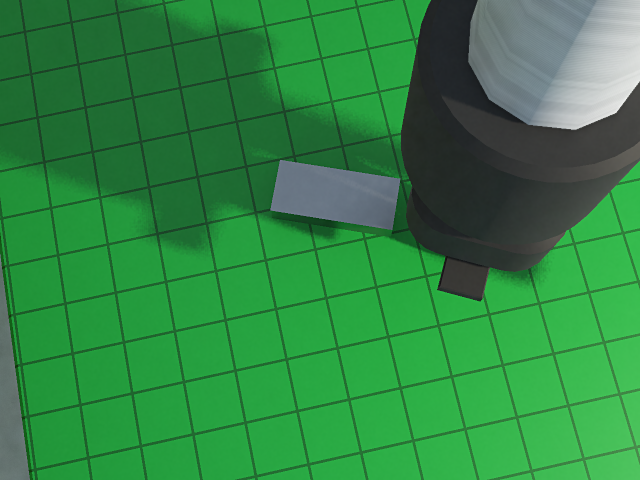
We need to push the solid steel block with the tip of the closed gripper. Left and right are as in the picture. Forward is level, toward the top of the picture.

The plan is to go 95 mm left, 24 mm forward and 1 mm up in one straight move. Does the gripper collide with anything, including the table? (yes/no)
yes
